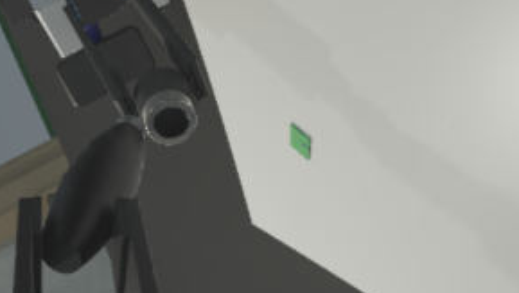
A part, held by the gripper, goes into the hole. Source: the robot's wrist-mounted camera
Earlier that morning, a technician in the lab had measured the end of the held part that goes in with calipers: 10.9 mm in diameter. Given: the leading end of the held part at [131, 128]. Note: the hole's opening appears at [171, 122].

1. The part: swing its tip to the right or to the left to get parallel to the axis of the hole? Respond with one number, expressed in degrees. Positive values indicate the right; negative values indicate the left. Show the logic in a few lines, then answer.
Tip at [131, 128]
50 mm back along its center line: [85, 213]
If it were straight, that would be at [150, 219]
The difference has a component of 61.5 px to the left
At about 3.49 px/mm, that's 61.5 / 3.49 = 17.6 mm
Its rear end leans asin(17.6 / 50) = 21° that way, so its tip points to the right
Answer: -21
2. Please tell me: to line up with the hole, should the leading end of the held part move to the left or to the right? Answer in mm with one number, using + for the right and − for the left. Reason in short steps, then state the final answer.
Tip at [131, 128], hole at [171, 122]
Gap along the axis ≈ 3.4 mm
Pushed straight in, it lands at [130, 123]
Its miss has a component of 39.4 px to the left
Scale that way ≈ 2.86 px/mm
Offset = 39.4 / 2.86 = 13.8 mm
Answer: 13.8
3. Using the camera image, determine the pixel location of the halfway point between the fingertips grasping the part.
[77, 227]
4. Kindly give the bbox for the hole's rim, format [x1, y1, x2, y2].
[153, 107, 188, 138]
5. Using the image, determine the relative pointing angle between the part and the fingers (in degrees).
23 deg
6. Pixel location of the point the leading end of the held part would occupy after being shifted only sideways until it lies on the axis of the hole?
[172, 127]
